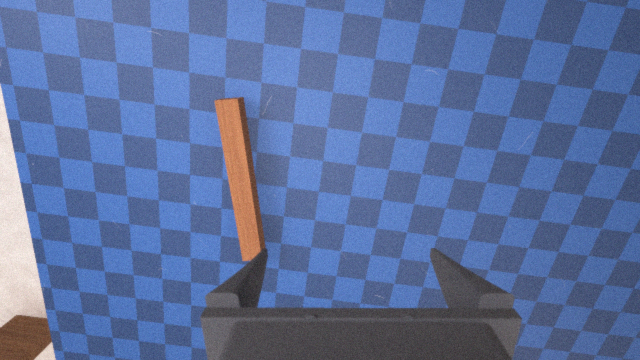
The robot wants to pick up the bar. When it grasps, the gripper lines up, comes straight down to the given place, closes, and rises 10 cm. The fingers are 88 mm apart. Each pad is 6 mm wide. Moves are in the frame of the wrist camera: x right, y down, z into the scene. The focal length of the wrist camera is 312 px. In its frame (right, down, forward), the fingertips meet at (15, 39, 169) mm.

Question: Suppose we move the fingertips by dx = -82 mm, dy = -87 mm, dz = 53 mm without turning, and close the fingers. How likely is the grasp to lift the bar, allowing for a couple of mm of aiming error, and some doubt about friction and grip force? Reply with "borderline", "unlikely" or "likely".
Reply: unlikely

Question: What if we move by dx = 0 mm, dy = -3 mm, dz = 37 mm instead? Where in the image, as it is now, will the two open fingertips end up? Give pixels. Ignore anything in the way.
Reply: (276, 234) and (410, 234)

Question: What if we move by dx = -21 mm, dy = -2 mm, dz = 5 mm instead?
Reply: (232, 247) and (389, 247)

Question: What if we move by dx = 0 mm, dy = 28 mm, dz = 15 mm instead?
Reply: (271, 294) and (421, 294)

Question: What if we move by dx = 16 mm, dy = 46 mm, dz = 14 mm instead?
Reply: (298, 325) and (448, 326)
